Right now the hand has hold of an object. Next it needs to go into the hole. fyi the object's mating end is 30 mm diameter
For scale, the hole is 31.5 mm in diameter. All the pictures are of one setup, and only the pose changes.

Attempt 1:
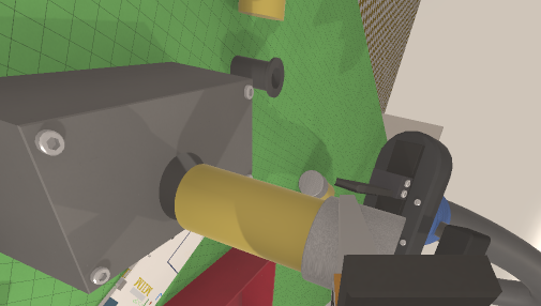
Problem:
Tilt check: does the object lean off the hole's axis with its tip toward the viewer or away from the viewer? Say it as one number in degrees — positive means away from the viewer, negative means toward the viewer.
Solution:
0
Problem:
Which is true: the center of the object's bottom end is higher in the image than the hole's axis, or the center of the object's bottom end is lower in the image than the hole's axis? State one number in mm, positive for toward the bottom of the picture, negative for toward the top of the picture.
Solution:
2.7
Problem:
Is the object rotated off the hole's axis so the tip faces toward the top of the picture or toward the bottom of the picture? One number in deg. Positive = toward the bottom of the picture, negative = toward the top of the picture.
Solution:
0
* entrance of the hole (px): (185, 187)

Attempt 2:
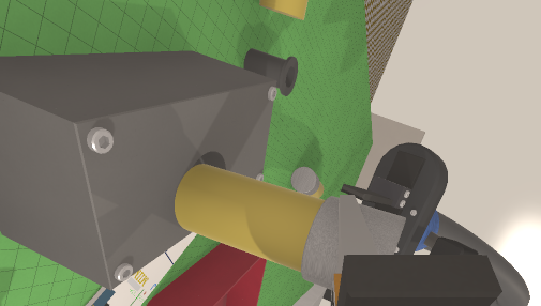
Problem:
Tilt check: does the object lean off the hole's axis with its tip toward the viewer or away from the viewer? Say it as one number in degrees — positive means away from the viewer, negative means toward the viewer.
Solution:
5
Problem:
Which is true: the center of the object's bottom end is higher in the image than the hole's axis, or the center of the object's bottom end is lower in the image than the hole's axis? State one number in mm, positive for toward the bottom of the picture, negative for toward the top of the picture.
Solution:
6.5
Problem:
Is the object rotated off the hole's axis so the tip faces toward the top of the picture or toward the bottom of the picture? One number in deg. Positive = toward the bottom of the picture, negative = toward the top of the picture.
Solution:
4
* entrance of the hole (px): (206, 185)

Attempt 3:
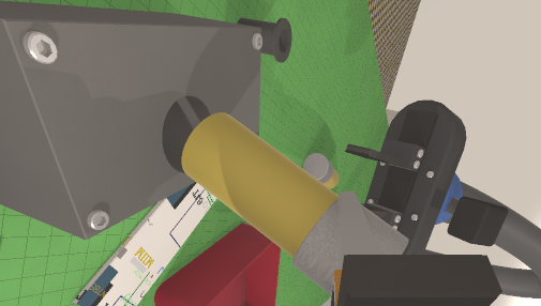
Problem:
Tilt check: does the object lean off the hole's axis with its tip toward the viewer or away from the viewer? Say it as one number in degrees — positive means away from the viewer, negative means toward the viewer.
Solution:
-2
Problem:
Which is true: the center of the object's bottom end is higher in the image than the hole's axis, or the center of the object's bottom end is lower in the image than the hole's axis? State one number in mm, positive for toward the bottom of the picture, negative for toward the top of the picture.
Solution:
1.8
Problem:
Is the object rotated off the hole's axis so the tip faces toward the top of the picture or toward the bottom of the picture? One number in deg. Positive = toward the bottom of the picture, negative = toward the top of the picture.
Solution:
-19
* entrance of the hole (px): (190, 136)

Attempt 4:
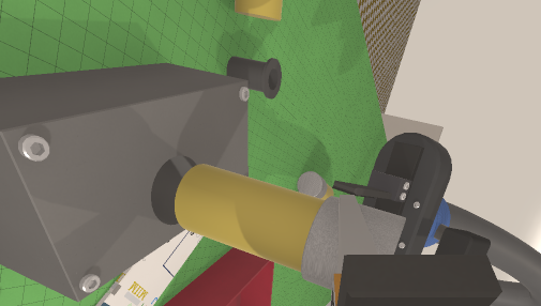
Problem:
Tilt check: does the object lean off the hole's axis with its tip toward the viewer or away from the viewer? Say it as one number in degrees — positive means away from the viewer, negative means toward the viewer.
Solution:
0
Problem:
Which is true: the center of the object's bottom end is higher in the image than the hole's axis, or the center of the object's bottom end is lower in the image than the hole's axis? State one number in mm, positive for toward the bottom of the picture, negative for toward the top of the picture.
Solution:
0.0
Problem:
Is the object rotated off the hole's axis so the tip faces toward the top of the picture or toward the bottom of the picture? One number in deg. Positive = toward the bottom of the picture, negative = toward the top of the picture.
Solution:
0
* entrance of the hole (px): (178, 191)

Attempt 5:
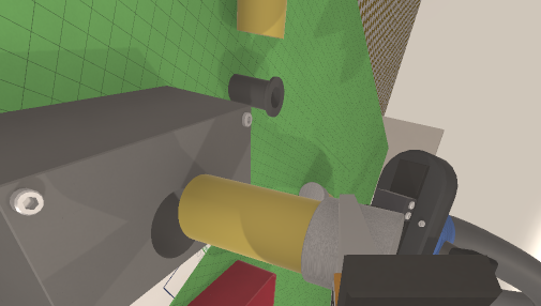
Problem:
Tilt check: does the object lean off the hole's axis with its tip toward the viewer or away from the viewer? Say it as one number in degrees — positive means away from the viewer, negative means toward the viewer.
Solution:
4
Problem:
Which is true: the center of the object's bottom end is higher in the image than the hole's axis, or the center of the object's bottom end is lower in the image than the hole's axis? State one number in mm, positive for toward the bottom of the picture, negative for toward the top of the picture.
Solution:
-10.4
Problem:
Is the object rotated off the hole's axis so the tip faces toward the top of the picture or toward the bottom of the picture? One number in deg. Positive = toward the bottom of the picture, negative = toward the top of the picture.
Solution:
3
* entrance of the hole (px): (179, 224)

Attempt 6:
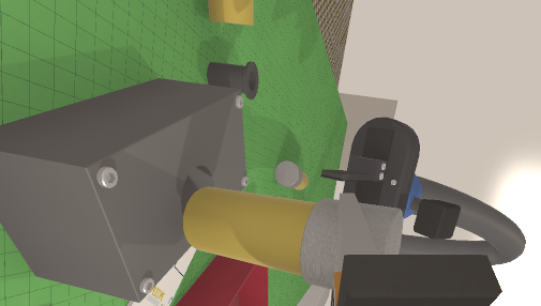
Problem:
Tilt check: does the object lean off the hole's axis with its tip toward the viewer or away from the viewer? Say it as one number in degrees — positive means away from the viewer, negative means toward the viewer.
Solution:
14
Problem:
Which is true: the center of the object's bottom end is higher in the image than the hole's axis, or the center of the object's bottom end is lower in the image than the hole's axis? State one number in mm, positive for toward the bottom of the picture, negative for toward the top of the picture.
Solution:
9.8
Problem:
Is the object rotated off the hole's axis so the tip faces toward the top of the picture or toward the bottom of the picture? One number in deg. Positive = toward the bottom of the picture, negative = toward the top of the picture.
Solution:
1
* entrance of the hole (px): (199, 197)
